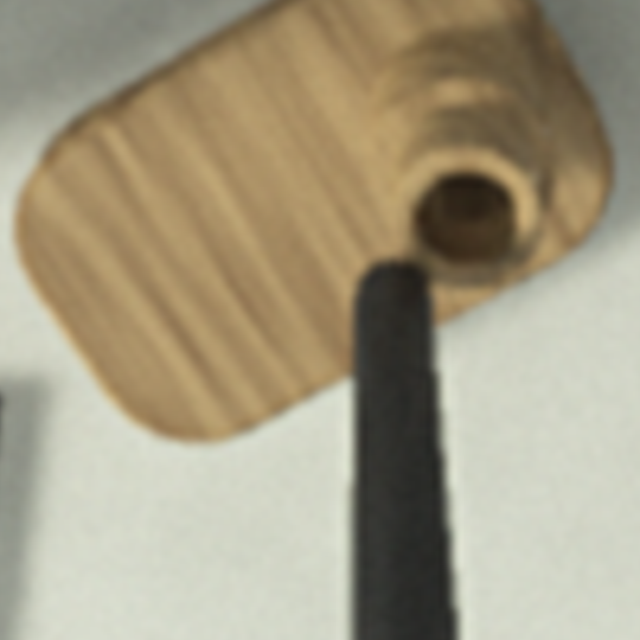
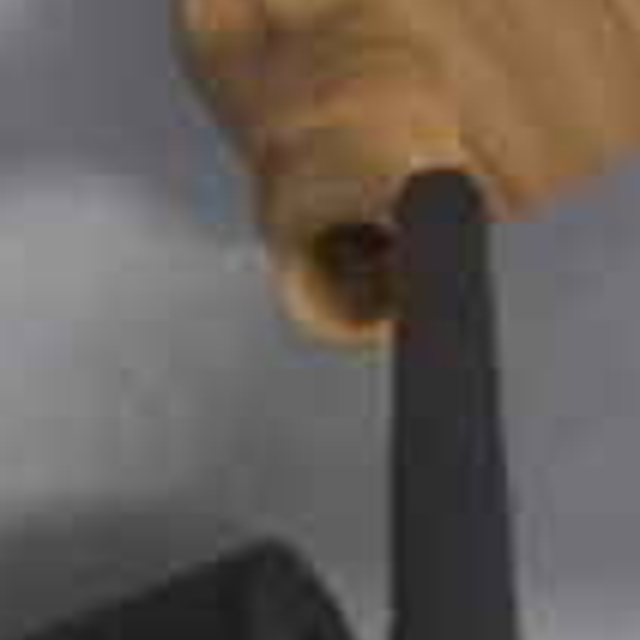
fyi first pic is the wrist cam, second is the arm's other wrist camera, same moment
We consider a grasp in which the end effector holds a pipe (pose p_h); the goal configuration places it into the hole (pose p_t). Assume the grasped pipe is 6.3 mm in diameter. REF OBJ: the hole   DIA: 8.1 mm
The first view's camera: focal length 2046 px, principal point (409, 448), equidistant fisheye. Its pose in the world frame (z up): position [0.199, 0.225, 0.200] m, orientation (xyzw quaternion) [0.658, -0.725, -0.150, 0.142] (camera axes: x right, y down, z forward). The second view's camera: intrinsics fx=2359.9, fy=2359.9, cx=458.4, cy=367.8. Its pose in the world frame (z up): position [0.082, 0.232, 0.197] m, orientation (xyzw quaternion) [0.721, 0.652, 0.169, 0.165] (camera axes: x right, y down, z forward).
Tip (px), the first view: (393, 294)
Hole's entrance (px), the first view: (468, 220)
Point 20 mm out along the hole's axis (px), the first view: (478, 308)
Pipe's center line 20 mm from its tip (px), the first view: (397, 399)
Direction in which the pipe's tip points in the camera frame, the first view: [-0.02, -0.43, 0.90]
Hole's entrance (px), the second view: (356, 277)
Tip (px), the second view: (440, 208)
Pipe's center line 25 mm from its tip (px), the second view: (445, 366)
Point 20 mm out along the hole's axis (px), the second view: (353, 414)
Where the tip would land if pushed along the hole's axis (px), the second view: (440, 201)
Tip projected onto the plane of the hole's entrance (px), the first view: (393, 289)

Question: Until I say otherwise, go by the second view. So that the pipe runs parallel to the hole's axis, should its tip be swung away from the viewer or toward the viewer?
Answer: Toward

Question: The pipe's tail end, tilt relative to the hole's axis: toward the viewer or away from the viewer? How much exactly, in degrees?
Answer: 2° toward

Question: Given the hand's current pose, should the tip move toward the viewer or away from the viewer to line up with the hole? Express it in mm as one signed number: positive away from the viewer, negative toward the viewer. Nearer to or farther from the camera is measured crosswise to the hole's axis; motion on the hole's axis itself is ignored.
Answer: 5.7

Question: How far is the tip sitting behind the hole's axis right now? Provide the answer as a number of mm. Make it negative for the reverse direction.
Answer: -5.7

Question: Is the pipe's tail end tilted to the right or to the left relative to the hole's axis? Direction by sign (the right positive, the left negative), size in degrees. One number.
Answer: -1

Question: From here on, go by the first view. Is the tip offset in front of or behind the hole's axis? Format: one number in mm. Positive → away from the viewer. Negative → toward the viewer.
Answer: 5.3
